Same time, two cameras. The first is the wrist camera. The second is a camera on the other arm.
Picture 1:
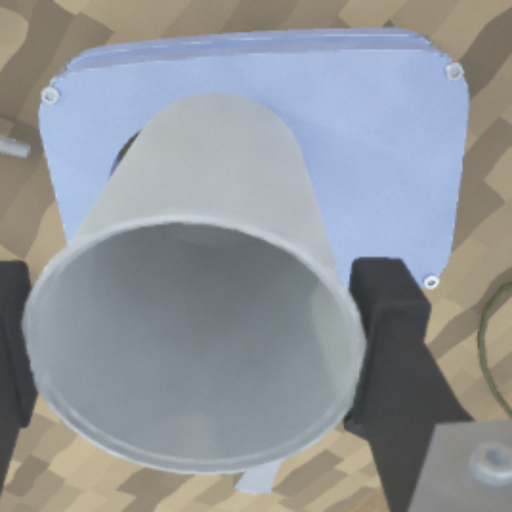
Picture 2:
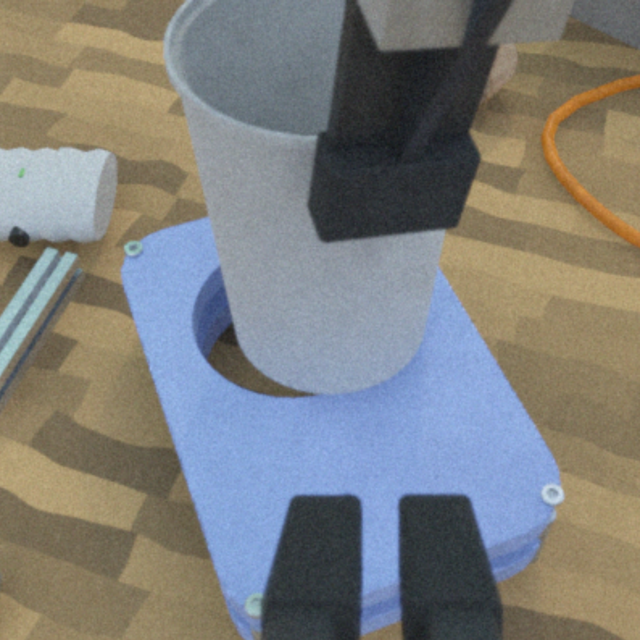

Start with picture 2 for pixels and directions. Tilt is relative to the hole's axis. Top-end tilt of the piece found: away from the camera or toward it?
The top end is tilted 3° away from the camera.
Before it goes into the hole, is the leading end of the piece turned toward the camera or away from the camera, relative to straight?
toward
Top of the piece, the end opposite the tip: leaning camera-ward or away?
Away
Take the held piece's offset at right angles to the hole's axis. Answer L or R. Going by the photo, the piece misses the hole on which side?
R
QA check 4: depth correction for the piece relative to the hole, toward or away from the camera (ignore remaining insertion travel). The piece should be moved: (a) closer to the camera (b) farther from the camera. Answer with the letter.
b
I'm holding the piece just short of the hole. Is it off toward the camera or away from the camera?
It's off toward the camera.
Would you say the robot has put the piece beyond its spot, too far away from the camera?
No
